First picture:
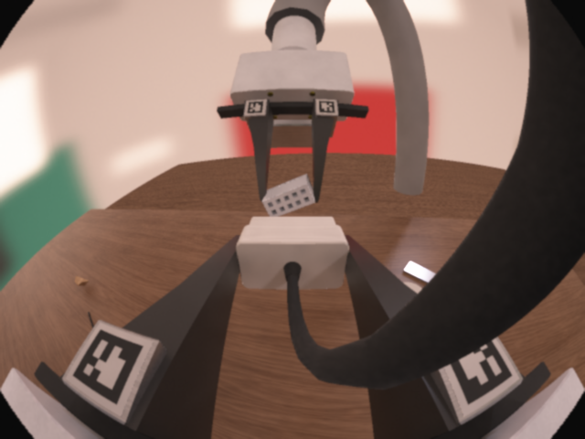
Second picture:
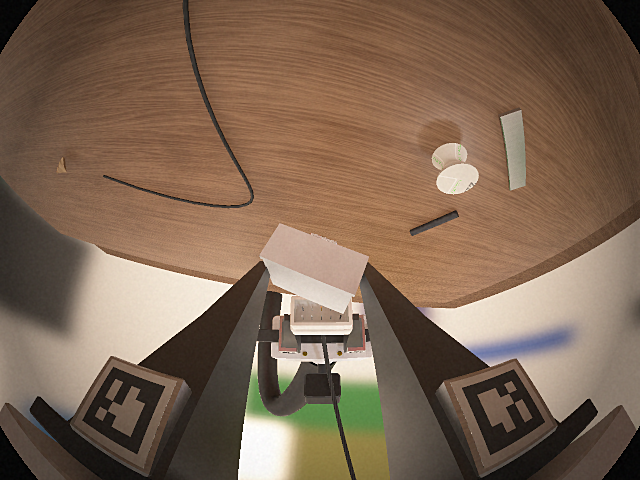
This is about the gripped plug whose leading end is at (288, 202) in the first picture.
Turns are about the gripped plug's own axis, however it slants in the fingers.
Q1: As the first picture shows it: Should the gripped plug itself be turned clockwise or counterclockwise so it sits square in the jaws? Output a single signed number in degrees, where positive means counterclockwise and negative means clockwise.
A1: -23
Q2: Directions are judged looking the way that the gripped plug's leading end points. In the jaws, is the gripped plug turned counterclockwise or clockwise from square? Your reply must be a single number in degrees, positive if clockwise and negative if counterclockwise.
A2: 23
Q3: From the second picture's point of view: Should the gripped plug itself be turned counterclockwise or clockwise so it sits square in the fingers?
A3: Counterclockwise
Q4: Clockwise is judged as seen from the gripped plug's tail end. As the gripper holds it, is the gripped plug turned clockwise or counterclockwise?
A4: Clockwise
